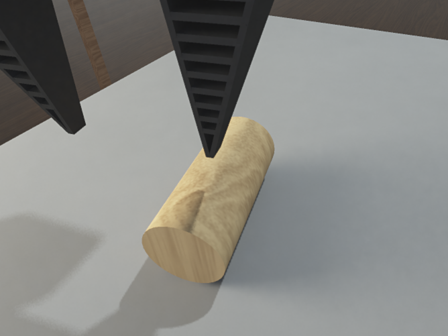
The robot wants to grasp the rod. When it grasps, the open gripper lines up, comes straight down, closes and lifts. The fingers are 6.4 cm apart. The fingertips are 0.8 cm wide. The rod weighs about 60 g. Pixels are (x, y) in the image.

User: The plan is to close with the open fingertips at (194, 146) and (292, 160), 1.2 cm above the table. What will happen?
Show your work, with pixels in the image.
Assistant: Way in: clear.
The fingers overlap it by 2.6 cm from their tips.
Width at the pads: 3.7 cm
Once gripped, the pads press on it head-on.
Weight: about 60 g
Center of mass: (218, 191), 4.2 cm horizontally from the middle of where it's gripped
The pads can hold that.
Answer: It's held firmly, and lifts cleanly.
